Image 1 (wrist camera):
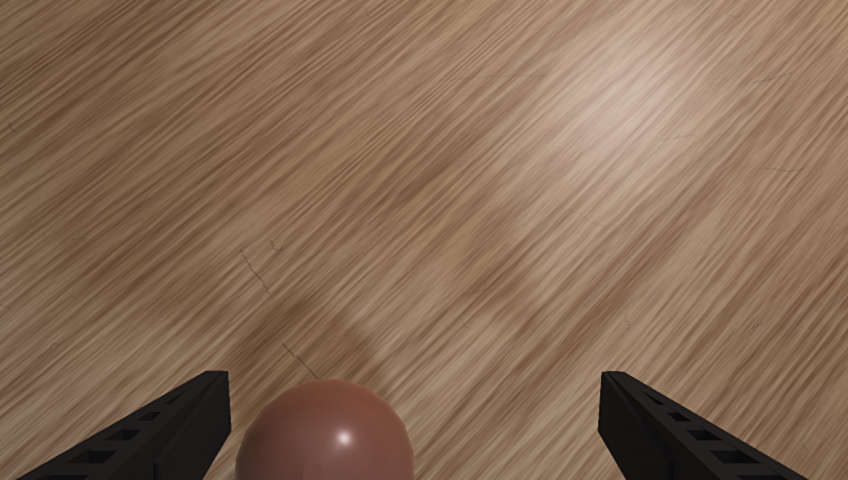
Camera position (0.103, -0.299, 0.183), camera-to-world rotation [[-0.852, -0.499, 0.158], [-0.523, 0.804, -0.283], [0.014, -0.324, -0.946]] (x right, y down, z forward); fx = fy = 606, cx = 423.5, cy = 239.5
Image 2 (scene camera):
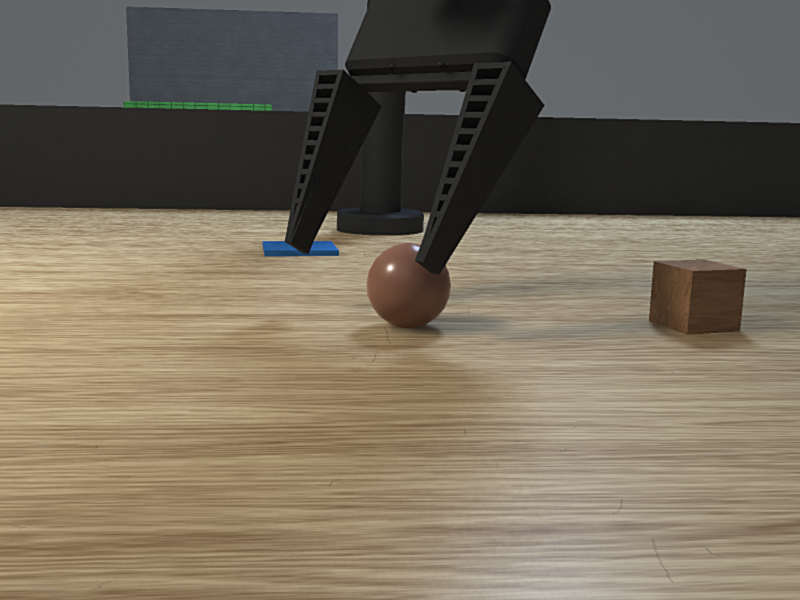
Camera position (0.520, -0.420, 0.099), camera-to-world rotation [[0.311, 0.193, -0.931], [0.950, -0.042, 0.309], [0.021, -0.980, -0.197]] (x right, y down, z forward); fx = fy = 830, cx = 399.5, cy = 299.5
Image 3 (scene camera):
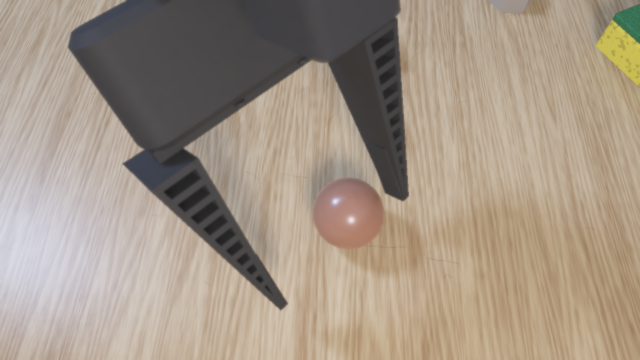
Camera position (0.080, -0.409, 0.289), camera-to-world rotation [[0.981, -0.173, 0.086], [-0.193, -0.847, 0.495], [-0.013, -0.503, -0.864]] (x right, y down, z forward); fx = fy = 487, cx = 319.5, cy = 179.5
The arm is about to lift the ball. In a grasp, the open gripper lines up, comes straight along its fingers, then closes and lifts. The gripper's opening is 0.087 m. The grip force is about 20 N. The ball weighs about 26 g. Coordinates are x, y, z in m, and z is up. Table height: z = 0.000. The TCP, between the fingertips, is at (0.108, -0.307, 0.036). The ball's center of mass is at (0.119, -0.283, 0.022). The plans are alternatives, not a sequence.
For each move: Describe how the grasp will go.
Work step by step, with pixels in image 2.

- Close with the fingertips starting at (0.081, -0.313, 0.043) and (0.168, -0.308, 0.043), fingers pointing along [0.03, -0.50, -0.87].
Open fingertips: (334, 236) and (391, 260)
Their height above the table: 0.043 m
Way in: clear.
Between the pads: nothing. They close 0.006 m to the side of it.
Answer: The fingers miss it, and close on air.

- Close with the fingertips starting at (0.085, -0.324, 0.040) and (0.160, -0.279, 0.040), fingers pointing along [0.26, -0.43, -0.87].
Open fingertips: (316, 243) and (445, 261)
Their height above the table: 0.040 m
Way in: clear.
The fingers overlap it by 0.007 m from their tips.
They meet a corner or a slope.
That's too steep for friction to hold.
Answer: It slips out as the fingers close.

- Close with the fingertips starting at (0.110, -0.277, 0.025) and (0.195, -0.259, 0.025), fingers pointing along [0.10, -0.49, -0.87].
Open fingertips: (412, 275) and (513, 305)
Their height above the table: 0.025 m
Way in: a finger hits the ball at (418, 249).
Answer: A finger hits the ball on the way in.

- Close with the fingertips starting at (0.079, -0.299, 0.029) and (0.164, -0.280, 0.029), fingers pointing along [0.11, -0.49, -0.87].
Open fingertips: (357, 259) and (444, 285)
Their height above the table: 0.029 m
Way in: clear.
The fingers overlap it by 0.019 m from their tips.
Width at the pads: 0.041 m
Once gripped, the pads press on it about 10° from head-on.
Weight: about 26 g
Center of mass: (408, 285)
The pads can hold that.
Answer: It's held firmly, and lifts cleanly.

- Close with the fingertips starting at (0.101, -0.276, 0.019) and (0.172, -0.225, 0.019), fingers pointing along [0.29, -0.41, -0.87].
Open fingertips: (409, 284) and (556, 306)
Their height above the table: 0.019 m
Way in: a finger hits the ball at (409, 259).
Answer: A finger hits the ball on the way in.
